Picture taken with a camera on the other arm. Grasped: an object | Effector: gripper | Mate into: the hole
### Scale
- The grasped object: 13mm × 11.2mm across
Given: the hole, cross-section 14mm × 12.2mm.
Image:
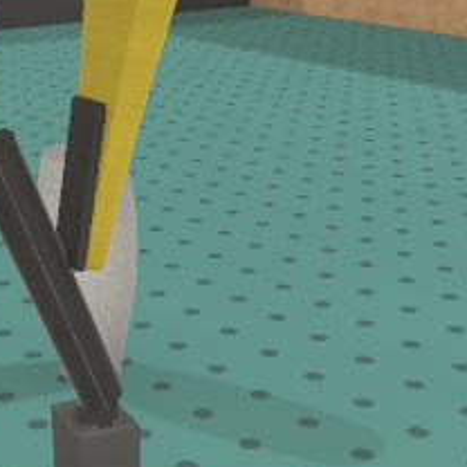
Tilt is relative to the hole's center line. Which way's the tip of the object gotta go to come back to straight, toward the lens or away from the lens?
Toward
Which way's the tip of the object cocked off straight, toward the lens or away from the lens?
Away
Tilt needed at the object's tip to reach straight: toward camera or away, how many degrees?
Toward, 13°
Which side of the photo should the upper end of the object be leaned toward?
The right.
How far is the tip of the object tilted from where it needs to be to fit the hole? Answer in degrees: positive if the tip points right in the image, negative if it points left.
+18°
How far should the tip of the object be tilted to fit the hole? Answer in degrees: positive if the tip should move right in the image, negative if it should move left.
-18°
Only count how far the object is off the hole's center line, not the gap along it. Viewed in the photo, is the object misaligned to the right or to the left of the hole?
Right
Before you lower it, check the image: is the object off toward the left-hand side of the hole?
No
